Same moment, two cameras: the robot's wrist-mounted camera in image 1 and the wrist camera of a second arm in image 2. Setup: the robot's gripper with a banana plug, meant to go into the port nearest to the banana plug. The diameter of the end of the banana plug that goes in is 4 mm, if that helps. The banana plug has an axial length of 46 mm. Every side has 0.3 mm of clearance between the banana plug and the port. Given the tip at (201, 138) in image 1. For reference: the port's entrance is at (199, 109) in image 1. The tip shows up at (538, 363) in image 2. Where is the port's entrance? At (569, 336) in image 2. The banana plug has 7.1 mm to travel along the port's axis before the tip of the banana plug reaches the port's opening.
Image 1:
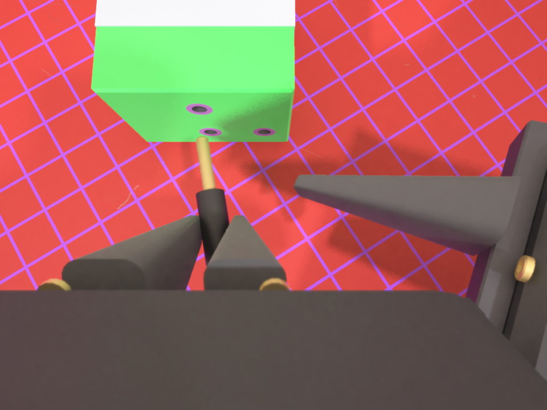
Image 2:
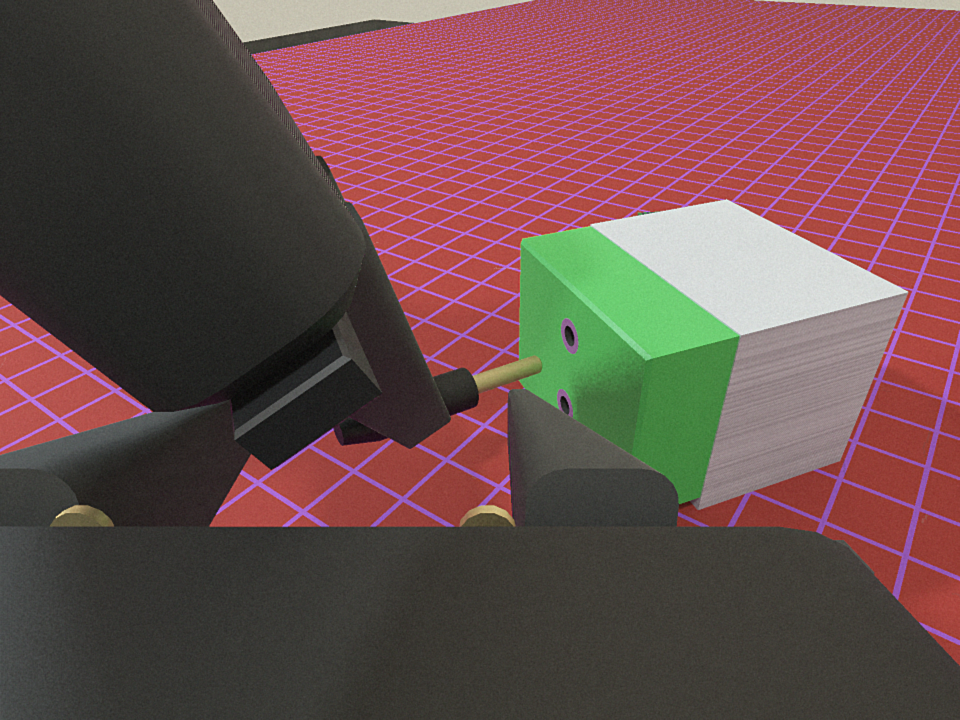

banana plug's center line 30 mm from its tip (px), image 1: (216, 231)
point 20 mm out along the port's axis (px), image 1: (197, 173)
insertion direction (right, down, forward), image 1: [0.00, -0.99, 0.16]
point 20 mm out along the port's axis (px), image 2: (483, 356)
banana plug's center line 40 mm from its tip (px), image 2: (368, 421)
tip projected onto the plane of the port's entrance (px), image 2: (567, 356)
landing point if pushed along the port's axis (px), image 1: (202, 116)
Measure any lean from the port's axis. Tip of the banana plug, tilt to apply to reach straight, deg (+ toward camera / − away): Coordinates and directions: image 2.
10°
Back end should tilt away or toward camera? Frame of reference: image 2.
away
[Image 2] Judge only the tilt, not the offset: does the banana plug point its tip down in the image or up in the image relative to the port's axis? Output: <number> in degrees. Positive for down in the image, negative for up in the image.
-4
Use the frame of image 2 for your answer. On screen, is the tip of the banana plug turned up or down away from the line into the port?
up
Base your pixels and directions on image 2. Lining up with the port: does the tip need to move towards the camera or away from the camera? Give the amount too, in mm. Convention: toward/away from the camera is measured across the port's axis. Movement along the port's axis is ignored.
towards, 3.4 mm
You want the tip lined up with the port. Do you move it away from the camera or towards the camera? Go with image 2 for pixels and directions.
towards
